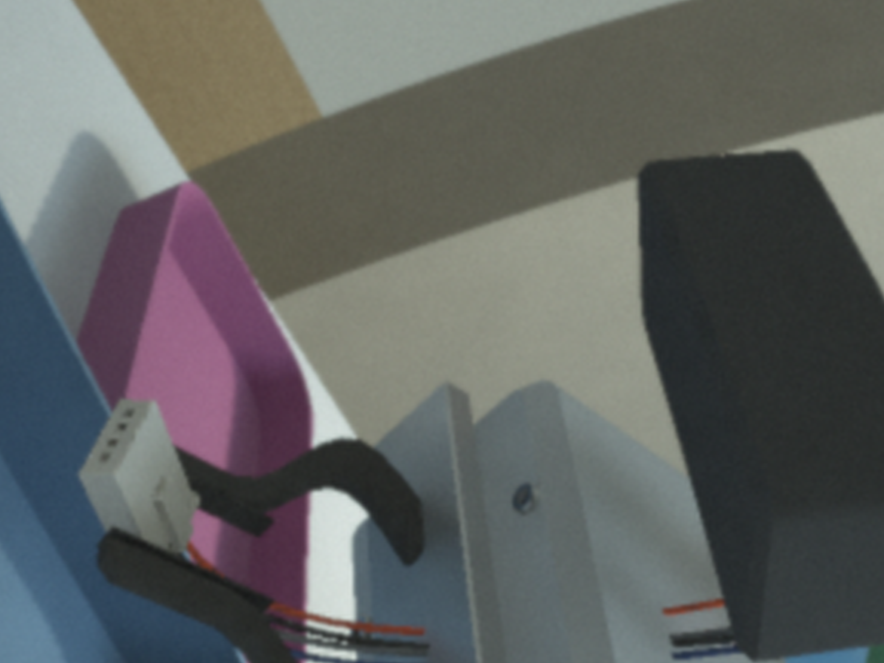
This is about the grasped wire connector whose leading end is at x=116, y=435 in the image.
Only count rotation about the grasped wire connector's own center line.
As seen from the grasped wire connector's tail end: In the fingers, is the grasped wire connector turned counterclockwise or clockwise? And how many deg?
counterclockwise, 17 degrees
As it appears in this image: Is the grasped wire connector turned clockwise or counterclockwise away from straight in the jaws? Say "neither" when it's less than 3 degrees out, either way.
clockwise
